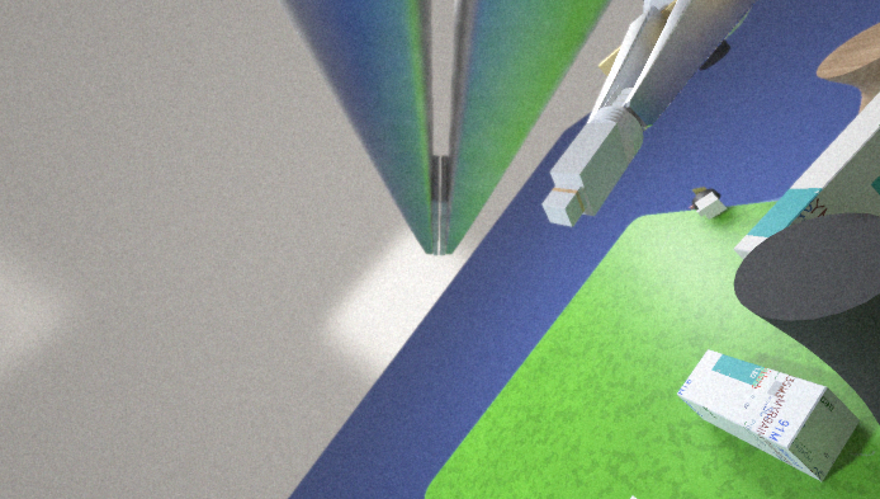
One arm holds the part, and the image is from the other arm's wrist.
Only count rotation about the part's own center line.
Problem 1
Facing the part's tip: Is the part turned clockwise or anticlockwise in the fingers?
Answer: Clockwise
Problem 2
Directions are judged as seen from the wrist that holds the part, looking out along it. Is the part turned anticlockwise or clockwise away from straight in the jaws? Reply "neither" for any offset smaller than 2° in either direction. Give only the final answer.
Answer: Anticlockwise
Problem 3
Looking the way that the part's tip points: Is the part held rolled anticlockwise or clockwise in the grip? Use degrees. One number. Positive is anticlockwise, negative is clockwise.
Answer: 30
